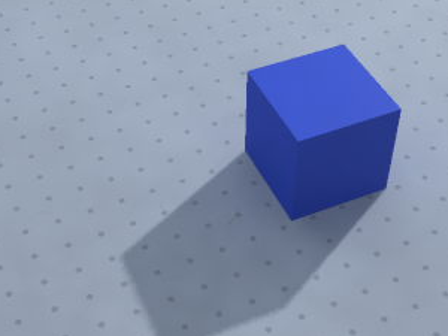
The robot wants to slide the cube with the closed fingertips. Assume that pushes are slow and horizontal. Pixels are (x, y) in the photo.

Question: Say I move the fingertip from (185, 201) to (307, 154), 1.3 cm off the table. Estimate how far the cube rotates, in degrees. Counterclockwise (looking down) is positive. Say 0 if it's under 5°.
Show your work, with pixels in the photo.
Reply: In the photo, it goes mostly right.
The center of mass is at (318, 131). Projected to the push's height, it's at (315, 150).
The push's line passes through the center of mass.
Pushing right, through the center of mass, slides it with almost no turn.
Answer: 0
